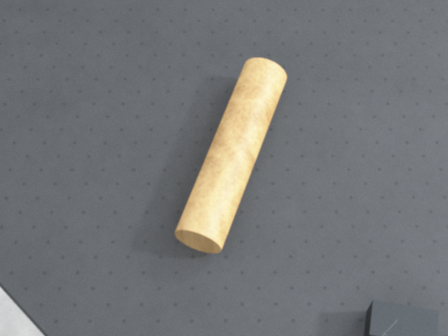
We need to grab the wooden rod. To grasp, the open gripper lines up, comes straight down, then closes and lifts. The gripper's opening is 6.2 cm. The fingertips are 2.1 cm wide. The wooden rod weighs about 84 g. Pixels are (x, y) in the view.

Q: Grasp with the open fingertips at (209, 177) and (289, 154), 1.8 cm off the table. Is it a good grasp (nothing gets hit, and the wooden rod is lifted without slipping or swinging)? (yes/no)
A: no
